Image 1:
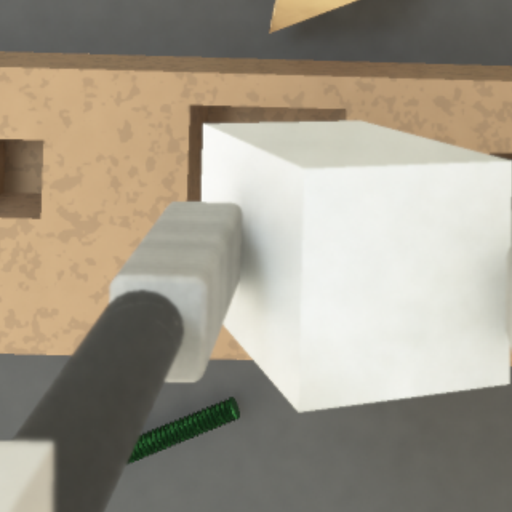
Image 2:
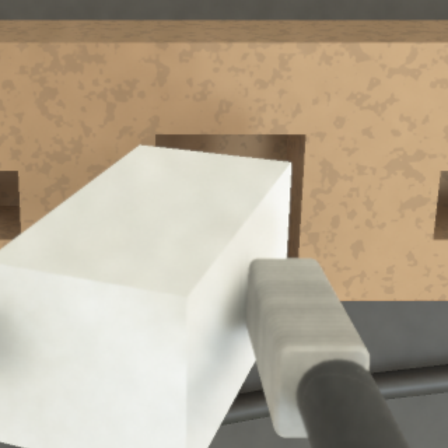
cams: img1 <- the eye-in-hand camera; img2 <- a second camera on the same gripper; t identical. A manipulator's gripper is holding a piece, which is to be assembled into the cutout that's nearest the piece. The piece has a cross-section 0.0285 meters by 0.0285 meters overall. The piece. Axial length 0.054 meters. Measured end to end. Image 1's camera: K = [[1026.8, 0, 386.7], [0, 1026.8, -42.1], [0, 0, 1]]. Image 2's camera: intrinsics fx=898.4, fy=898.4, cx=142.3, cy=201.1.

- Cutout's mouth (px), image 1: (265, 185)
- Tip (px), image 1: (282, 205)
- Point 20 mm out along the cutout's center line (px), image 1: (253, 210)
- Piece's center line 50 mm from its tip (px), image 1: (396, 272)
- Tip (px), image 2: (211, 226)
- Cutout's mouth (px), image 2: (228, 205)
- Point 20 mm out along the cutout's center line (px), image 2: (238, 242)
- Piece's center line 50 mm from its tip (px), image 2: (98, 358)
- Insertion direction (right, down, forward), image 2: [0.00, -0.32, 0.95]
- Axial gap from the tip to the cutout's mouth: 13 mm
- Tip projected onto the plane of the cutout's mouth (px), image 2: (206, 203)
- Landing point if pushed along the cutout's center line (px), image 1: (288, 188)
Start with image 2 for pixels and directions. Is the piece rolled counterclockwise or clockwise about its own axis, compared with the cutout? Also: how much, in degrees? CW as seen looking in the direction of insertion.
0 deg
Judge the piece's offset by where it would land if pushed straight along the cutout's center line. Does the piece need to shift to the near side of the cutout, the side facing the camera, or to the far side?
far
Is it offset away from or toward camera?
Toward
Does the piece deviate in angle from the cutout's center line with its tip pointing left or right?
Right
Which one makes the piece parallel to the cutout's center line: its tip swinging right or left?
Left
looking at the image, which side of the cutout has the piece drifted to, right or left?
left
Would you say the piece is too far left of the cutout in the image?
Yes
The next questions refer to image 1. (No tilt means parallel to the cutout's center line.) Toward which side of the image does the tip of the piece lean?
Left
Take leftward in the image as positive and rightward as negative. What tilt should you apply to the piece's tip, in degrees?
-22°
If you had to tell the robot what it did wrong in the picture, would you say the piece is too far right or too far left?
I'd say it's too far right.
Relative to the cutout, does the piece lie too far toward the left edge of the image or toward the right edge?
It lies too far toward the right edge.
